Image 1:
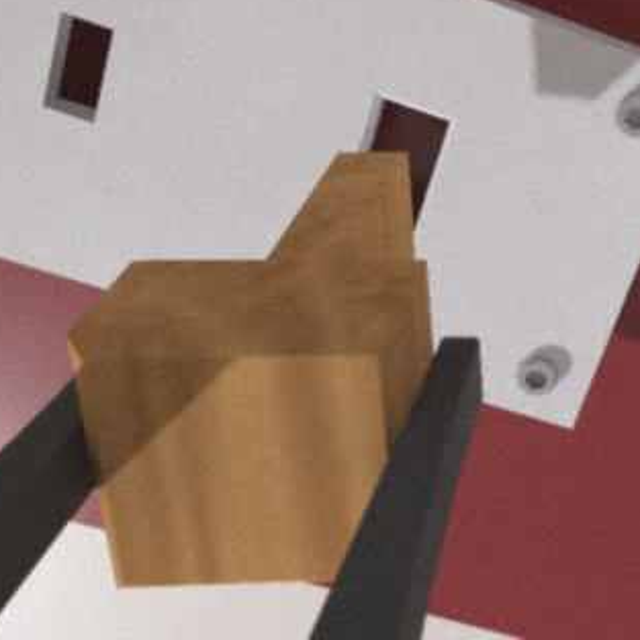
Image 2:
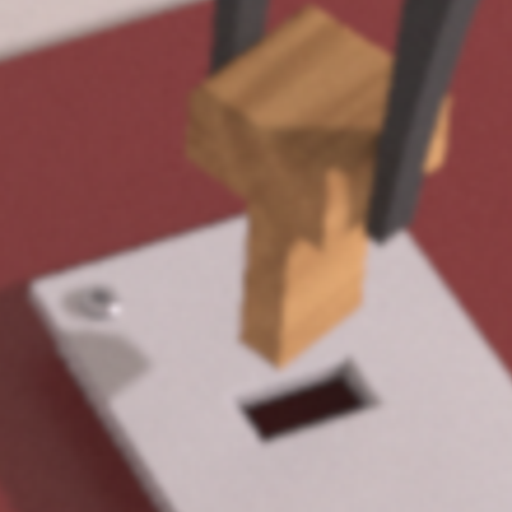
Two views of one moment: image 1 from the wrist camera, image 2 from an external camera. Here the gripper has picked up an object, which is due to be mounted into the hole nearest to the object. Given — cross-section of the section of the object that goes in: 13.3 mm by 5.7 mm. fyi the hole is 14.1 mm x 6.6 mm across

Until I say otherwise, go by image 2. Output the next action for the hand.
Tilt the object's rear end 3° to the right, pivoting on its tip. Roll it 19° clockwise, as seen from its rear end. Move the object 1.7 mm to the right. Then slide it straight in.
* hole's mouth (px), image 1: (395, 174)
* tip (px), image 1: (379, 222)
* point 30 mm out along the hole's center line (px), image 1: (287, 339)
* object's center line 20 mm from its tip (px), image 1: (317, 339)
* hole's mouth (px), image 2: (303, 398)
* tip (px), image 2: (300, 323)
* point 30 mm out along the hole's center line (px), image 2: (335, 214)
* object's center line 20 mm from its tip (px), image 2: (310, 195)
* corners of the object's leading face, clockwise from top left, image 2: (238, 341), (320, 277), (361, 306), (279, 371)
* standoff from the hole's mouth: 11.5 mm
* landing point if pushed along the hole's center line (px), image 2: (288, 392)
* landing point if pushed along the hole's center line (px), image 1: (412, 169)
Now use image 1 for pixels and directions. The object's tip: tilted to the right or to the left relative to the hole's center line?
left
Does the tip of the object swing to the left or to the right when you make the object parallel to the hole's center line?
right
